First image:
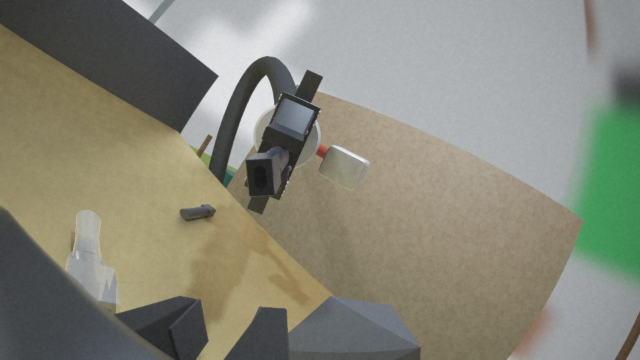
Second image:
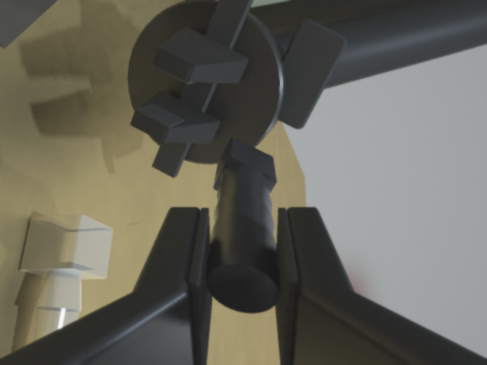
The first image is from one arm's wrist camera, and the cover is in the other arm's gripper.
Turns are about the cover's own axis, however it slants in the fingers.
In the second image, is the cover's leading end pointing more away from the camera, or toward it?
Away
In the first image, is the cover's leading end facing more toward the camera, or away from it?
Toward
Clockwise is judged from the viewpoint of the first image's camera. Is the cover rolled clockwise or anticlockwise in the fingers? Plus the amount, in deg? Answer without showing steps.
27° anticlockwise
